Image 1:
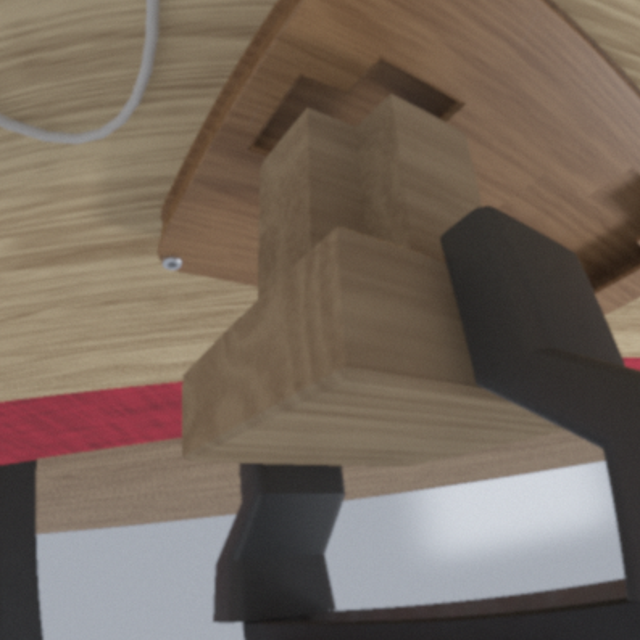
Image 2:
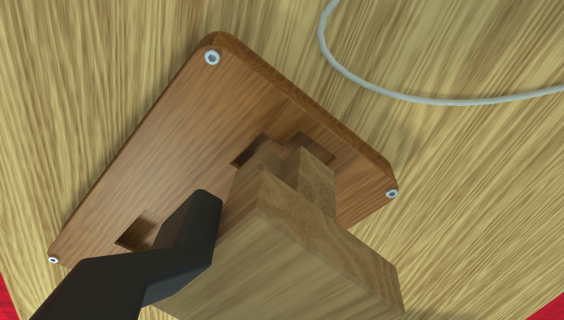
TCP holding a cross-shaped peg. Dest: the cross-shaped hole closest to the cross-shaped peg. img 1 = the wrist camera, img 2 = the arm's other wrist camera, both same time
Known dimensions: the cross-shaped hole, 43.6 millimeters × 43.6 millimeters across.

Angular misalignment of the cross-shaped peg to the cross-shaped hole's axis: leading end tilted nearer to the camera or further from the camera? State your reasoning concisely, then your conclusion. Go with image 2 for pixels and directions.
If it were straight, the cross-shaped peg would be seen about 43° from end-on
It's seen about 39° from end-on
Its rear end leans 43 - 39 = 4° nearer to the camera, so its leading end points further from the camera
Final answer: Further
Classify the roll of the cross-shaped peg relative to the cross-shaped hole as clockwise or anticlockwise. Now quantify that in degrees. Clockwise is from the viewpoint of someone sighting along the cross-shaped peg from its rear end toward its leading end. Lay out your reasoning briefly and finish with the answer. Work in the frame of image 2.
Across its leading end, its midline runs from [249, 158] to [318, 210]
Matched to the cross-shaped hole, that would run from [249, 158] to [318, 210]
So it's rolled about 0°
Final answer: 0°
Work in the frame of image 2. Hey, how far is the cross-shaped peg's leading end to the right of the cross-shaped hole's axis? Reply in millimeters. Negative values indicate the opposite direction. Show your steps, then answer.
Leading end at [285, 185], cross-shaped hole at [284, 173]
Gap along the axis ≈ 7.9 mm
Pushed straight in, it lands at [285, 174]
Its miss has a component of 1.1 px to the right
Scale that way ≈ 2.16 px/mm
Offset = 1.1 / 2.16 = 0.5 mm
Final answer: 0.5
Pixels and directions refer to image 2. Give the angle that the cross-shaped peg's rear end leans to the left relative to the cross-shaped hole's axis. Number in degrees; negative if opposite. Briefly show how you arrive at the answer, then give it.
Leading end at [285, 185]
50 mm back along its center line: [272, 281]
If it were straight, that would be at [285, 288]
The difference has a component of 13.2 px to the left
At about 2.99 px/mm, that's 13.2 / 2.99 = 4.4 mm
Its rear end leans asin(4.4 / 50) = 5° that way, so its leading end points to the right
Final answer: 5
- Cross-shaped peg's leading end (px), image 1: [366, 168]
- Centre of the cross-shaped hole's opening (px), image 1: [361, 147]
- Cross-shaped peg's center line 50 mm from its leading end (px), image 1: [386, 386]
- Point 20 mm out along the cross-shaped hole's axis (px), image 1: [374, 210]
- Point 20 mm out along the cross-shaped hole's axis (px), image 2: [284, 205]
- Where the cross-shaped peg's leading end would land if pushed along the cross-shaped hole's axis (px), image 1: [362, 145]
